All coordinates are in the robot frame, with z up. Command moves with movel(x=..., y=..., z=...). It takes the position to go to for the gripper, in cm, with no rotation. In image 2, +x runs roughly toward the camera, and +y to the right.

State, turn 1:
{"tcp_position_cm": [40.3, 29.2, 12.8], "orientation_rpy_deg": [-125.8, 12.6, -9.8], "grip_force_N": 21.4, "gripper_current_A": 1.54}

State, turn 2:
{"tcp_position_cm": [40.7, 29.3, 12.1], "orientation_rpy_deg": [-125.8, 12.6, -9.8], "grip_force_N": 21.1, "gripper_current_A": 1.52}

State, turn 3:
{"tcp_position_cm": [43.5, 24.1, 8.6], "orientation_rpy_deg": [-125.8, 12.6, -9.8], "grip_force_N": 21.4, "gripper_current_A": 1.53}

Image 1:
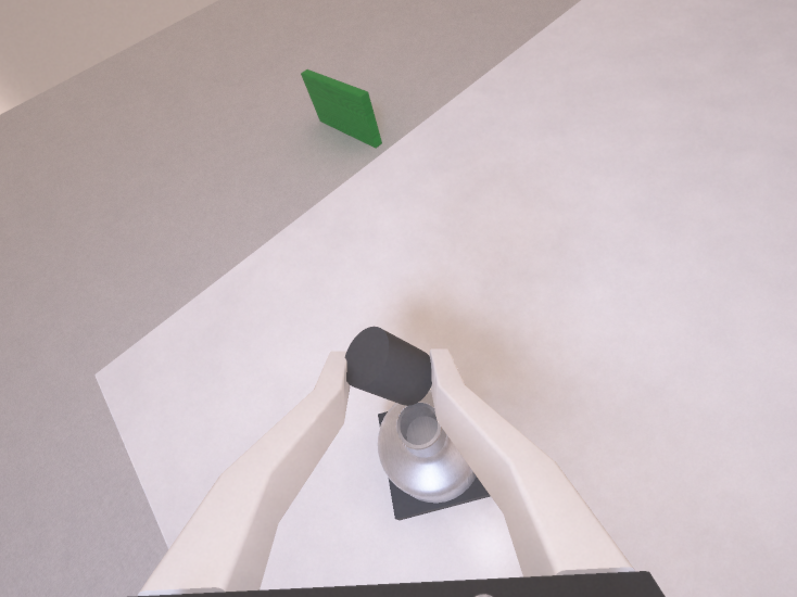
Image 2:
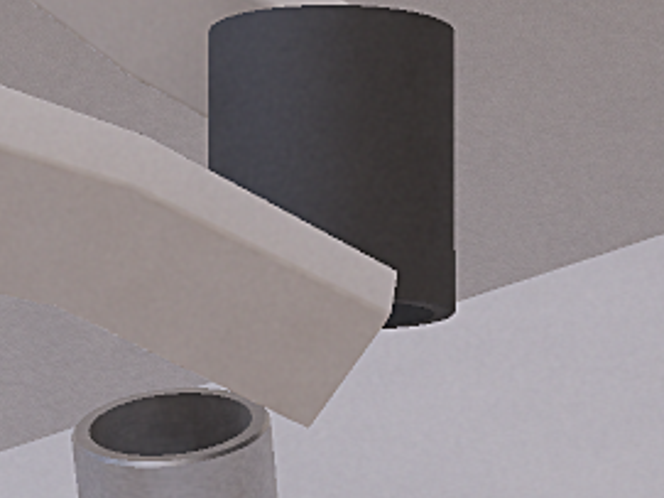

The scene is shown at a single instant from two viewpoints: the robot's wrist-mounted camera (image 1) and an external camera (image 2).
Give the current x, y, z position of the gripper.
[43.5, 24.1, 8.6]
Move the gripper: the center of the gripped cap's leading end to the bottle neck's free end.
movel(x=43.2, y=22.2, z=7.4)
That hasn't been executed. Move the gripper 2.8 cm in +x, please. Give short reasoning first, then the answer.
Now at [43.5, 24.1, 8.6]
Move by [2.8, 0.0, 0.0]
x: 43.5 + 2.8 = 46.3
y: 24.1 + 0.0 = 24.1
z: 8.6 + 0.0 = 8.6
So: movel(x=46.3, y=24.1, z=8.6)
